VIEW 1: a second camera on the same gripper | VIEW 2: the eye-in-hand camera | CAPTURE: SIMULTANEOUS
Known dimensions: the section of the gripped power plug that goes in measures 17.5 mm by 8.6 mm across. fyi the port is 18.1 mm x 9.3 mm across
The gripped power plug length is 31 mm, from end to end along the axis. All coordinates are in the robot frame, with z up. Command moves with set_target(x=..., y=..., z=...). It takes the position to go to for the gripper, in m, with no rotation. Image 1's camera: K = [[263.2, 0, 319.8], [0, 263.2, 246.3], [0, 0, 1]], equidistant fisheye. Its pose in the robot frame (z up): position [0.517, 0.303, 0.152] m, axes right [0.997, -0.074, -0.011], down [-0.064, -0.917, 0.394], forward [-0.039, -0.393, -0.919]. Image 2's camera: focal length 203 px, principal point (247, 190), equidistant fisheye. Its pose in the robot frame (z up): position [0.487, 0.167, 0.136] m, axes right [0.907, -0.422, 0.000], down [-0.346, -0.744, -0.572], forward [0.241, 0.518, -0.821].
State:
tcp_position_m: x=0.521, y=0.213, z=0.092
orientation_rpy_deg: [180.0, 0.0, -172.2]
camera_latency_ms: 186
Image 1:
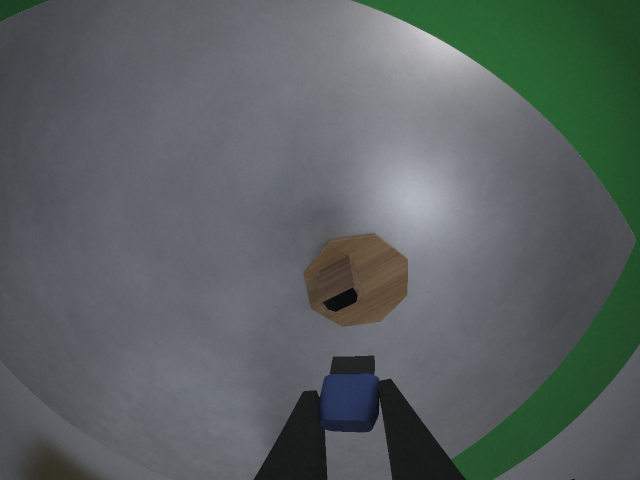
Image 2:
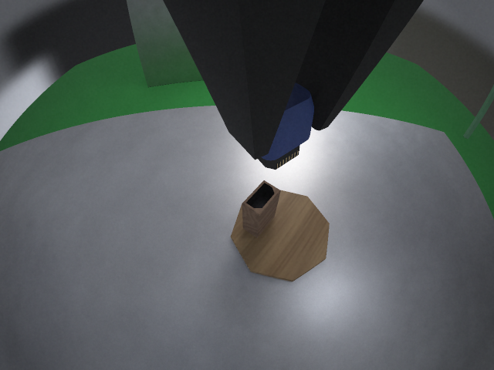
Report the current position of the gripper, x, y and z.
x=0.521, y=0.213, z=0.092
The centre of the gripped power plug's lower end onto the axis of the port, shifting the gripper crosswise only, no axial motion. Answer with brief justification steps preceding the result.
Now at x=0.521, y=0.213, z=0.092
Move by x=-0.003, y=0.006, z=0.000
x: 0.521 - 0.003 = 0.518
y: 0.213 + 0.006 = 0.219
z: 0.092 + 0.000 = 0.092
Answer: set_target(x=0.518, y=0.219, z=0.092)
